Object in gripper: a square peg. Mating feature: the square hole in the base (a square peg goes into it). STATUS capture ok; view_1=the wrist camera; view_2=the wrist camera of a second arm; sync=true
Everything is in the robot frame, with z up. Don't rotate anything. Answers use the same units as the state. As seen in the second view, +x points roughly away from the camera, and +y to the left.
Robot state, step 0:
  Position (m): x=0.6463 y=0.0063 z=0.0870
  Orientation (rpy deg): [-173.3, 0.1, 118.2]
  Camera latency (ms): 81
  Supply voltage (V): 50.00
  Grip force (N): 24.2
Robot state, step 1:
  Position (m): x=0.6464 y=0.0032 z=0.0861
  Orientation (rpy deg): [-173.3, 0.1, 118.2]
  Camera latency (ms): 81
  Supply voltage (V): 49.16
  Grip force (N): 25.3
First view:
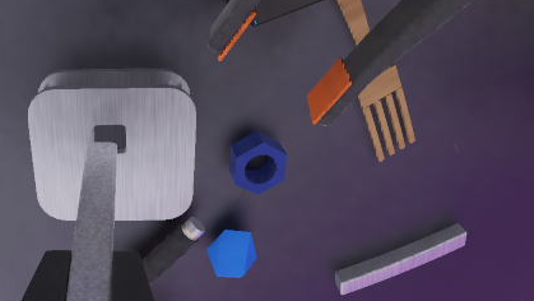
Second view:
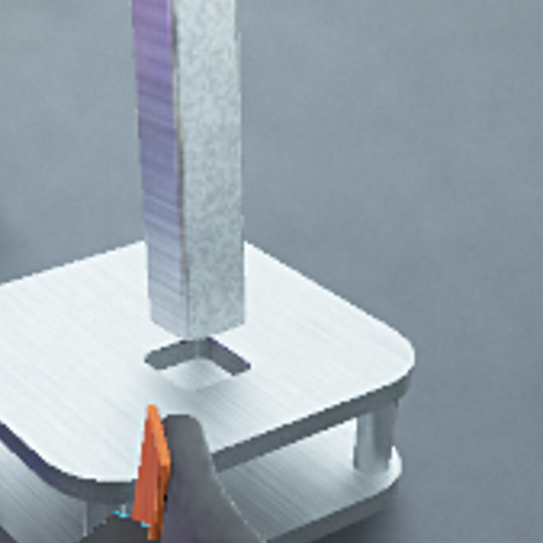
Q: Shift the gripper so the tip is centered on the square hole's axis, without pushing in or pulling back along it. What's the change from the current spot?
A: x=-0.0040 y=0.0007 z=0.0000
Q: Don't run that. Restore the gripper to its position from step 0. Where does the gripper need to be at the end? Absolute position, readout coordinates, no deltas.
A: x=0.6463 y=0.0063 z=0.0870
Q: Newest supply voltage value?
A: 49.16 V
